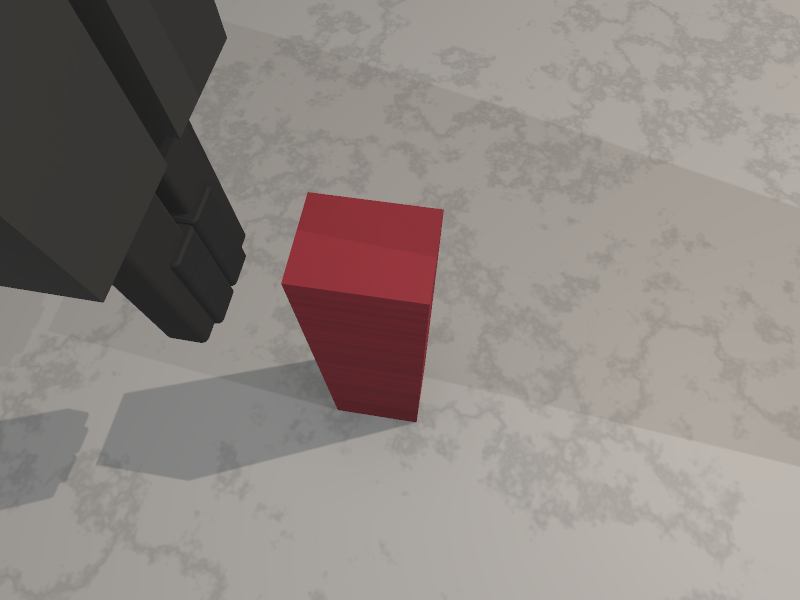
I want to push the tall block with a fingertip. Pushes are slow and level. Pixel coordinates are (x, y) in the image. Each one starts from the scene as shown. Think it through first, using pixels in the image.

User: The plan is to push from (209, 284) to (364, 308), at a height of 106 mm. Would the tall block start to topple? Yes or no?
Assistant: Center of mass: (376, 337)
The push is 106 mm up, and the edge of the base is 19 mm past the center of mass.
Tipping takes table friction over about 0.2, and most tables have more.
Answer: Yes

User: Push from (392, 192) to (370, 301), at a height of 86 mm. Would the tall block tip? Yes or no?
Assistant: Center of mass: (376, 337)
The push is 86 mm up, and the edge of the base is 13 mm past the center of mass.
Tipping takes table friction over about 0.2, and most tables have more.
Answer: Yes
